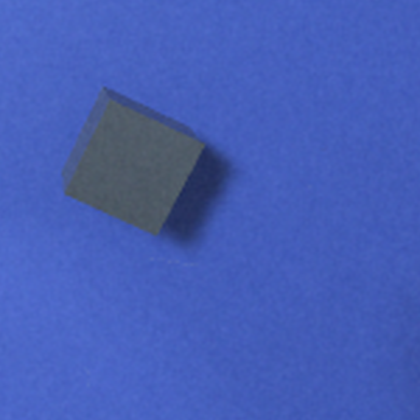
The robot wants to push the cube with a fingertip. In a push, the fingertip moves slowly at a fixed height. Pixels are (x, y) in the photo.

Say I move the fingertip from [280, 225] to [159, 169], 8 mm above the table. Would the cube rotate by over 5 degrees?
No
